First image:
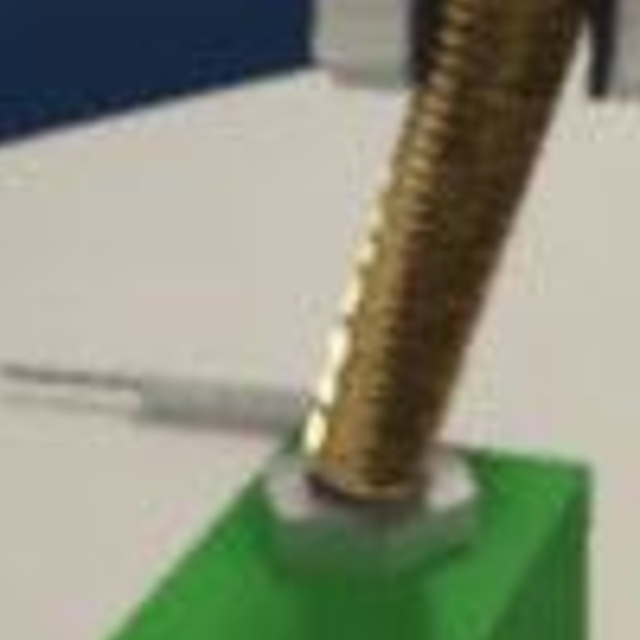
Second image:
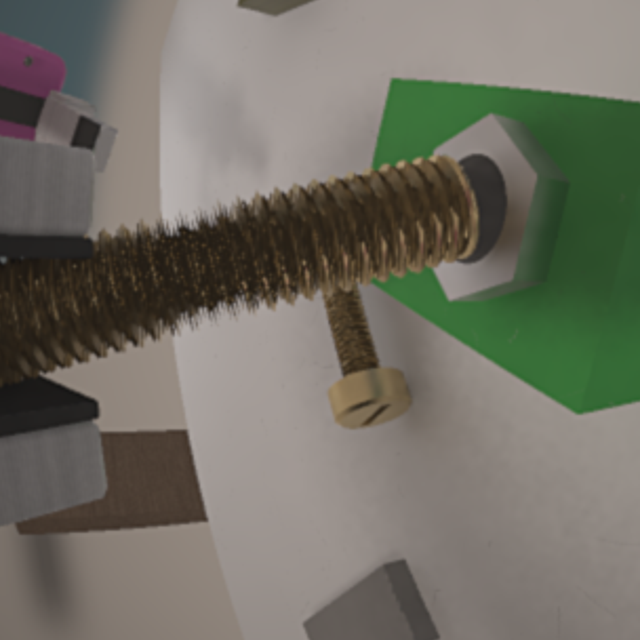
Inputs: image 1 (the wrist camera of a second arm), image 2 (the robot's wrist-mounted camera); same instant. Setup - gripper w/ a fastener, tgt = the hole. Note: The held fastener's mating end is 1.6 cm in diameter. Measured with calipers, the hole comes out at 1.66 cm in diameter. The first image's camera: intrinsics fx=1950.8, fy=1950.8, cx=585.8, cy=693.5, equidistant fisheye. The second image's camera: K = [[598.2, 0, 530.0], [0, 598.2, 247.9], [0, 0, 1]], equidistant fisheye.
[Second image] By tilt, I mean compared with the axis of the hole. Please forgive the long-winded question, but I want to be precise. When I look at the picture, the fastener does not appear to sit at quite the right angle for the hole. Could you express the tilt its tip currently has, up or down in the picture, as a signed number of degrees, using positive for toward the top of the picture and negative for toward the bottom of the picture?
+19°

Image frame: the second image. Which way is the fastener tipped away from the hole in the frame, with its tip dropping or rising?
rising

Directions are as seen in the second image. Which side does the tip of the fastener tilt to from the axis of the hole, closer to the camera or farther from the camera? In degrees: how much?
Closer, 10°

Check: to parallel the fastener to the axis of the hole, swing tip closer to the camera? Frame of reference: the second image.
No

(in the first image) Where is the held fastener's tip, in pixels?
[367, 457]

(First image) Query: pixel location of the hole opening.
[368, 477]

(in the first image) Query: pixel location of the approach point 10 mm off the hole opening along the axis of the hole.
[365, 406]

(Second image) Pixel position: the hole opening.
[469, 208]

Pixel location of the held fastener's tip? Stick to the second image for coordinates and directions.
[454, 206]

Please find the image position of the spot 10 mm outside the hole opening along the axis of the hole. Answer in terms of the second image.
[413, 200]

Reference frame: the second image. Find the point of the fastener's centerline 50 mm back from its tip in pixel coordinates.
[107, 292]

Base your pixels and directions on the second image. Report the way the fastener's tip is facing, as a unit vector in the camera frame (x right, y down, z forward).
[0.83, -0.23, 0.51]

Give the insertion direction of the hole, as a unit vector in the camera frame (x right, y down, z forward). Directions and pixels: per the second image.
[0.71, 0.07, 0.70]

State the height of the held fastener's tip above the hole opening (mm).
3 mm

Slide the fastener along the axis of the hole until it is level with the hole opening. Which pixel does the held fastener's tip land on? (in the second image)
[469, 208]

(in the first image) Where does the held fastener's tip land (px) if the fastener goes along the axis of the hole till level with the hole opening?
[368, 477]
